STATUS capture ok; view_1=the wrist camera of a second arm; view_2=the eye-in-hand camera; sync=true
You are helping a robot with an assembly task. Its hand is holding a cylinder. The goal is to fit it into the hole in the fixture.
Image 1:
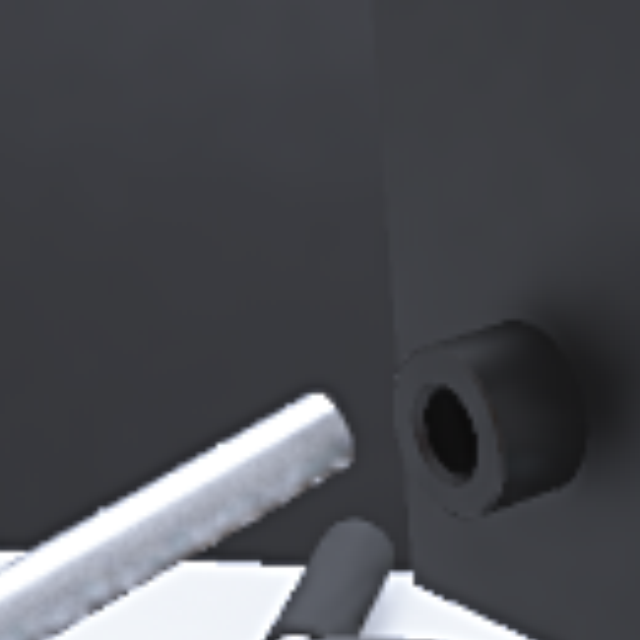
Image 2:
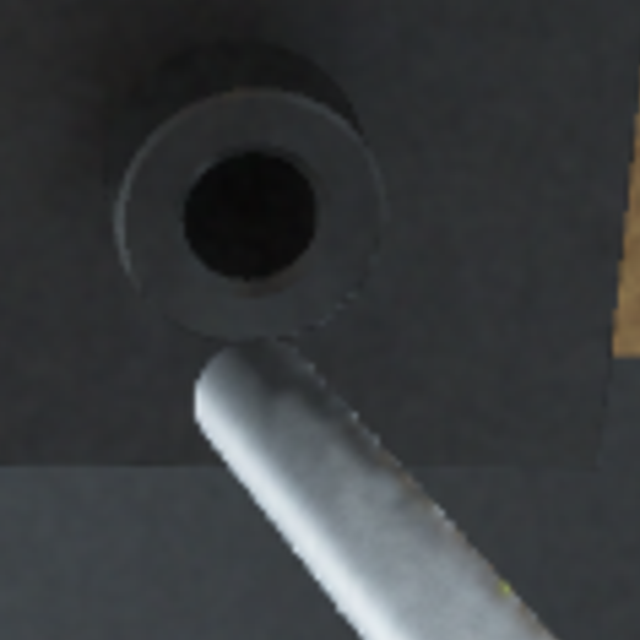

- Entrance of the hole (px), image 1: (444, 434)
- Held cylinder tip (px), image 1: (327, 430)
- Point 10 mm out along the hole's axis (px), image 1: (352, 465)
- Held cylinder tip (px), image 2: (254, 395)
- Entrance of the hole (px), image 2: (252, 221)
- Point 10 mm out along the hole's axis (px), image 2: (272, 284)
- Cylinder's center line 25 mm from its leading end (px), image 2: (409, 582)
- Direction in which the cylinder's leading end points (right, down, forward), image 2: [-0.21, -0.40, 0.89]
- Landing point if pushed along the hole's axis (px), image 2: (241, 349)
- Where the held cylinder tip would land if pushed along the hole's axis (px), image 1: (389, 410)
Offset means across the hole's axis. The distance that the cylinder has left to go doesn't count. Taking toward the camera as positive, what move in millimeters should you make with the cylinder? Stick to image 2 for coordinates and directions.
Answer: 7 mm
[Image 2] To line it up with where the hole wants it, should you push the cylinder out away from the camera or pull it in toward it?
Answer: Pull in
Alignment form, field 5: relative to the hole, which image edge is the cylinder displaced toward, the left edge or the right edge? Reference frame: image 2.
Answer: Left edge
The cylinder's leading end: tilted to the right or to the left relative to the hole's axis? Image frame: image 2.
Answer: Left
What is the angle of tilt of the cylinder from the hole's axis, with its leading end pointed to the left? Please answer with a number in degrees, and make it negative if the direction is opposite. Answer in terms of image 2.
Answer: +11
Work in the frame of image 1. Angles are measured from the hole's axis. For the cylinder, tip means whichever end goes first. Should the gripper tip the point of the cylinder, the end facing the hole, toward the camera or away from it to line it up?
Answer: Away from it
